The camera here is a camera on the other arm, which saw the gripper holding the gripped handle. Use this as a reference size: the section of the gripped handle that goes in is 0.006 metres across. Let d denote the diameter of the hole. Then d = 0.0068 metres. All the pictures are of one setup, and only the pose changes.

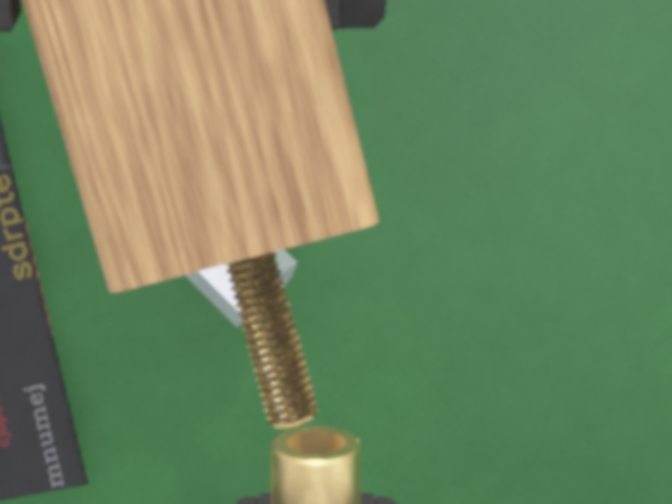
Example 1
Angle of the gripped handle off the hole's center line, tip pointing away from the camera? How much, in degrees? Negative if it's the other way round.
-4

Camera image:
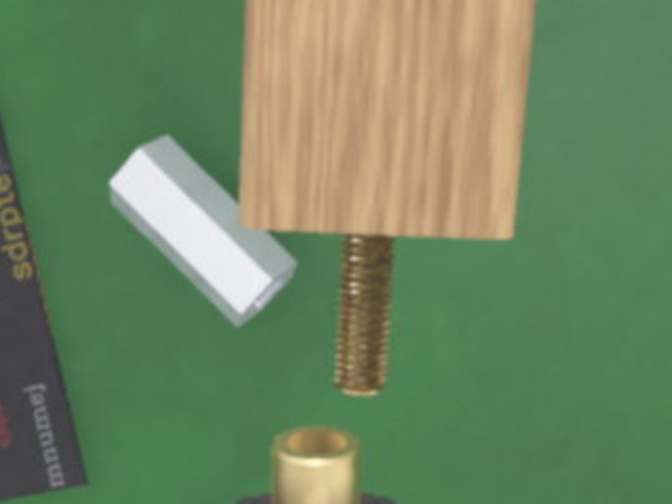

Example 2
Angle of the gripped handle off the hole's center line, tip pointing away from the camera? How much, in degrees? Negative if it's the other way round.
0

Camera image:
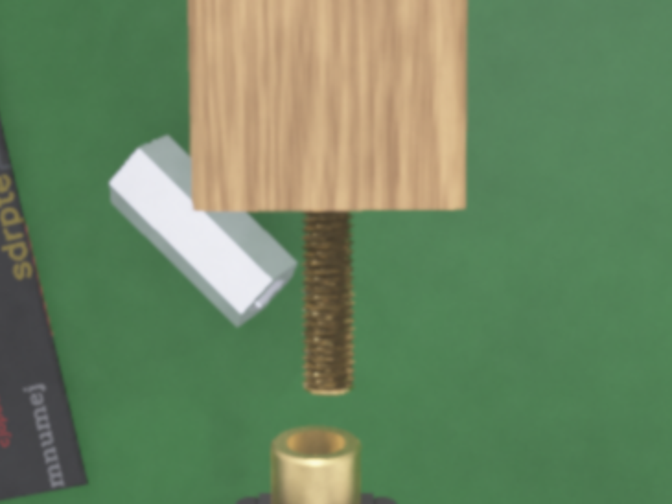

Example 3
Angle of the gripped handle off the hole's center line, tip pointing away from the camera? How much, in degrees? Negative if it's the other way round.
-8

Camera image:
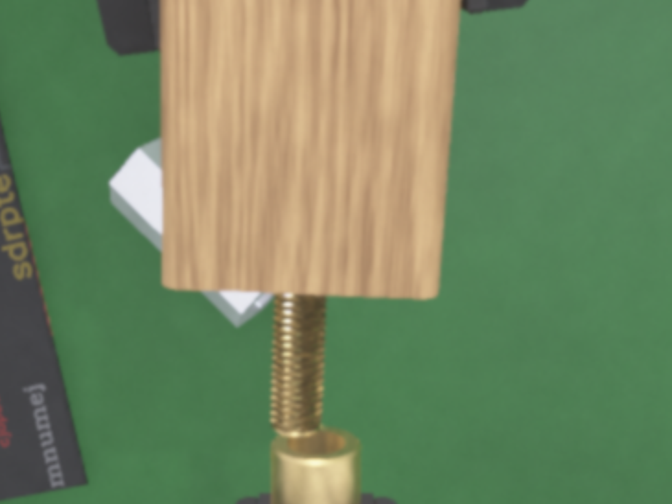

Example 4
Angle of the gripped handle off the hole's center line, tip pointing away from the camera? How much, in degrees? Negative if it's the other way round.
3

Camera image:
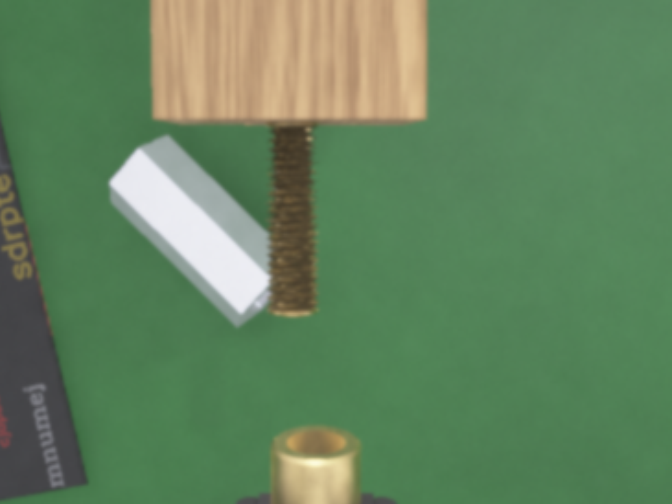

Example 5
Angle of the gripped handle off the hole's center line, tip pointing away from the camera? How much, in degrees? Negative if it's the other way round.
-9
